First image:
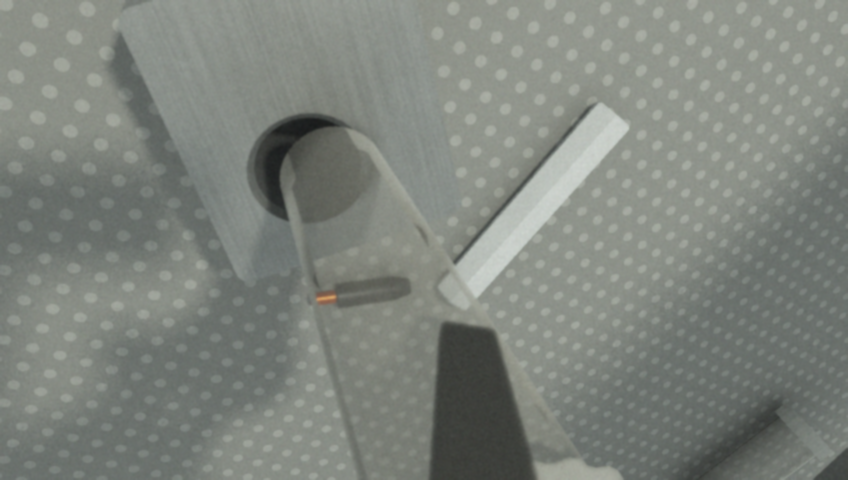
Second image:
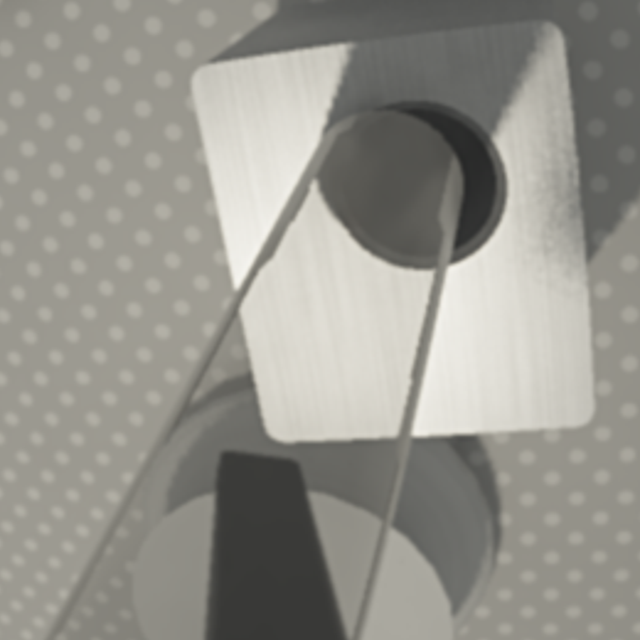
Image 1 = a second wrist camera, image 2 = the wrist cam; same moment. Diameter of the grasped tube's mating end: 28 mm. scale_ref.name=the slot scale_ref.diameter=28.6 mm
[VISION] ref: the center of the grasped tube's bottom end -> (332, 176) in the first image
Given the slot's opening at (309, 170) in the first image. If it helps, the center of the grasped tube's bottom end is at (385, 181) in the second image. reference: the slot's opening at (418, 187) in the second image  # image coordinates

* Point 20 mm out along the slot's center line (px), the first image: (319, 206)
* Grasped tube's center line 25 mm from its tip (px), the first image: (349, 213)
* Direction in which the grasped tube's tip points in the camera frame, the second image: [0.30, -0.52, 0.80]
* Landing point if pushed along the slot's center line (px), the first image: (331, 172)
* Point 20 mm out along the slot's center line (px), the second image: (407, 225)

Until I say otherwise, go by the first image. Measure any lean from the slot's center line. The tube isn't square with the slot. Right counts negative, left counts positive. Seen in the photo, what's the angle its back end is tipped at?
-2°

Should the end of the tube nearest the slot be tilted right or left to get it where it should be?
right

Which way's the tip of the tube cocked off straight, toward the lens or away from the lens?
Away
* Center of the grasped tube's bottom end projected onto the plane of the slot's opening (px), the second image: (387, 177)
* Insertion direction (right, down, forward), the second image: [0.28, -0.44, 0.86]
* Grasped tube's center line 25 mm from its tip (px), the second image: (363, 243)

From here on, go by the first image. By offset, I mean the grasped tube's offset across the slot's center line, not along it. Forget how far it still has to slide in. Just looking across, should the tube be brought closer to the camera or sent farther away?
closer
